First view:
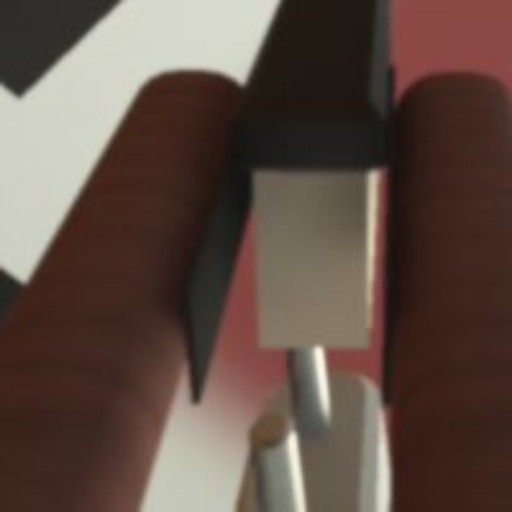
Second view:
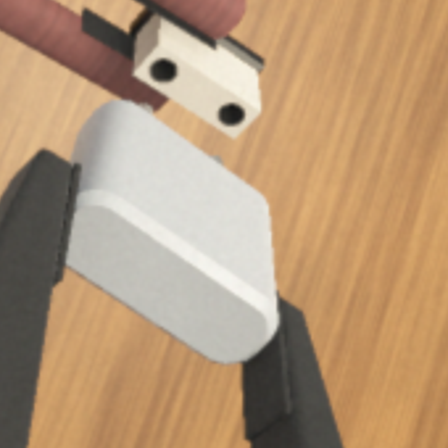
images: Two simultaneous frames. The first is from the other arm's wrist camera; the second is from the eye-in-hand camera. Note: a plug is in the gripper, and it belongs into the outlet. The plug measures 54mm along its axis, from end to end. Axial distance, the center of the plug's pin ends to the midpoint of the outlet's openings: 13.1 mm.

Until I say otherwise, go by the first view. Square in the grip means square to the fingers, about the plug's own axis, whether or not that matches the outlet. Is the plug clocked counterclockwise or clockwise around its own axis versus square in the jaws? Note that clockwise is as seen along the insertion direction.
Counterclockwise
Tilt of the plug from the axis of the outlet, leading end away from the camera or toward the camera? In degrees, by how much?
Away, 8.2°
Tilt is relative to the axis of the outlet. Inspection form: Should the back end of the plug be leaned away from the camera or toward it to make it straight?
The back end should be leaned 8.2° away from the camera.
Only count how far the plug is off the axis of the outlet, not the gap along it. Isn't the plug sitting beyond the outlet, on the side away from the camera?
No
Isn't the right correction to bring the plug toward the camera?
No
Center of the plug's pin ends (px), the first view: (285, 356)
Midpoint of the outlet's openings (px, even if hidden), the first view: (328, 239)
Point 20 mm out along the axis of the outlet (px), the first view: (330, 397)
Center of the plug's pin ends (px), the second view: (178, 137)
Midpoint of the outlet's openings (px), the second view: (197, 93)
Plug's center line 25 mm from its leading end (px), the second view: (172, 196)
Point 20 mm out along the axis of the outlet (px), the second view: (198, 147)
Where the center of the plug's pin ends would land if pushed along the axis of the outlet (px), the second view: (179, 103)
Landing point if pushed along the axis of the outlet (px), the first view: (282, 249)
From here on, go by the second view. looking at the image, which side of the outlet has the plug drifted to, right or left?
left
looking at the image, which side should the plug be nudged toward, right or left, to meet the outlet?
right
